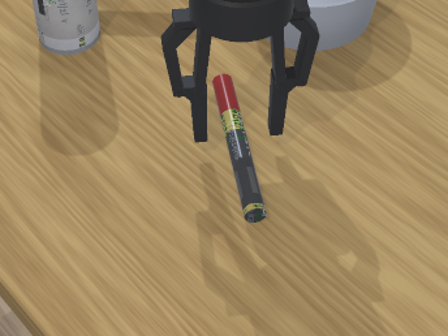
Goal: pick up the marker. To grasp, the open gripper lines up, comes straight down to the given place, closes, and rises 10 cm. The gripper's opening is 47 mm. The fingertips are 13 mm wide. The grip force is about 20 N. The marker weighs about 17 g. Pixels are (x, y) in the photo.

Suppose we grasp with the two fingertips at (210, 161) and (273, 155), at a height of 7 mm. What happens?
It's held firmly, and lifts cleanly.
